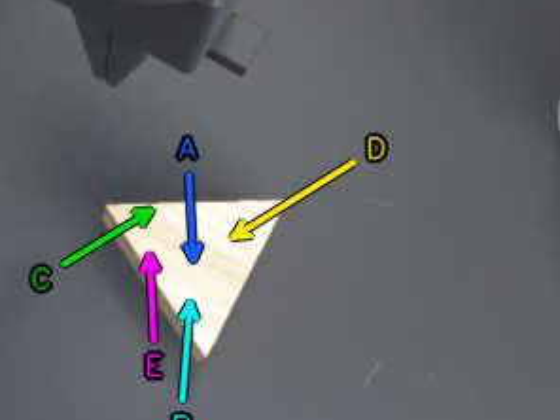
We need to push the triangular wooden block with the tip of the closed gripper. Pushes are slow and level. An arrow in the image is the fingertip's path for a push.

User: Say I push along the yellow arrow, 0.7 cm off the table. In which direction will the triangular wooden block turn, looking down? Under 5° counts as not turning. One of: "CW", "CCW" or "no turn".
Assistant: no turn

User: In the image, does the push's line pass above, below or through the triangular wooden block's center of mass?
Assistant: Through it

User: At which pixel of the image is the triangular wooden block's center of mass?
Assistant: (194, 259)

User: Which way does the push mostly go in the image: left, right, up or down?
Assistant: left

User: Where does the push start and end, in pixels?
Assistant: From (353, 162) to (233, 236)
